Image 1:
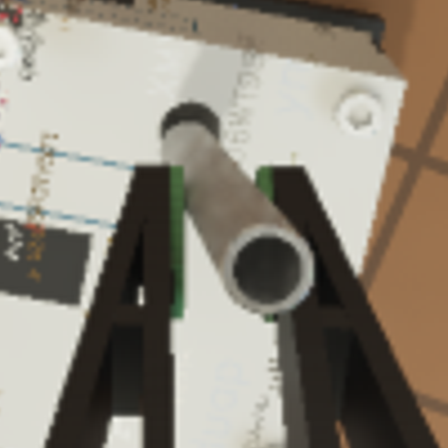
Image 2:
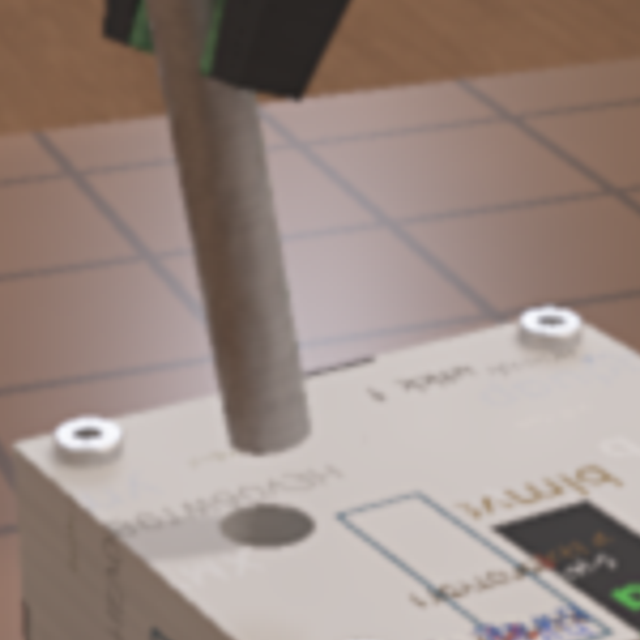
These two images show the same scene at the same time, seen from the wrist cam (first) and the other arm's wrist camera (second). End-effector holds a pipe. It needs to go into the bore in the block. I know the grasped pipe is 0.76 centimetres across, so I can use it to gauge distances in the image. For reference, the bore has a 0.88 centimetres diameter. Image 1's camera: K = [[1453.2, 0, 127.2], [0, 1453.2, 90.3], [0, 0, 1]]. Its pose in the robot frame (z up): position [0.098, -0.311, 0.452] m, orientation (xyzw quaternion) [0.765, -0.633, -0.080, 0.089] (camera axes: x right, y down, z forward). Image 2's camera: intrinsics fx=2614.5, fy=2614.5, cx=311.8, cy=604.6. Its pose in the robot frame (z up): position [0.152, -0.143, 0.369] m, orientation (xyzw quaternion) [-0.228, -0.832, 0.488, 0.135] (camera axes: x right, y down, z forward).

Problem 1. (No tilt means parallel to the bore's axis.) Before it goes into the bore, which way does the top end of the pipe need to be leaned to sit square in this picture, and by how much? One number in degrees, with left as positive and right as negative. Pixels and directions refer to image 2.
-9°
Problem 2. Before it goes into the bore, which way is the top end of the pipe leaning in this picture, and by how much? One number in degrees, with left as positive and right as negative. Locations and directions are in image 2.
9°
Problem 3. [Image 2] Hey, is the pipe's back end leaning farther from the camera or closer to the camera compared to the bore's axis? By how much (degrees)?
closer, 3 degrees
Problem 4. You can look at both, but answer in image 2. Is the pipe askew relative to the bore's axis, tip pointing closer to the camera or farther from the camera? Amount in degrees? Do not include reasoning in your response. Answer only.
farther, 3 degrees
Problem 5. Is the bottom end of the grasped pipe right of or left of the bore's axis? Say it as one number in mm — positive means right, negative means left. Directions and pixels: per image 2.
0
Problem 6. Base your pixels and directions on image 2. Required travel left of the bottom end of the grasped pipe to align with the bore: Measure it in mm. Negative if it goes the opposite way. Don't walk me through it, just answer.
0
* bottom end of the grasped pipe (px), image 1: [188, 151]
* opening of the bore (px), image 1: [190, 132]
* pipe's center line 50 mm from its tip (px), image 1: [233, 218]
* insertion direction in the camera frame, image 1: [0.01, -0.24, 0.97]
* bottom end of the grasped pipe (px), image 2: [270, 434]
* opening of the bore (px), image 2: [267, 525]
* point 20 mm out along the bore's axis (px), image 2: [265, 322]
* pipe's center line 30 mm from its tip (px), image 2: [214, 121]
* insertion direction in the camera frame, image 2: [0.00, 0.87, 0.49]
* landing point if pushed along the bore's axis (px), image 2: [270, 528]
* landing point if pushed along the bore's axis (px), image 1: [186, 132]
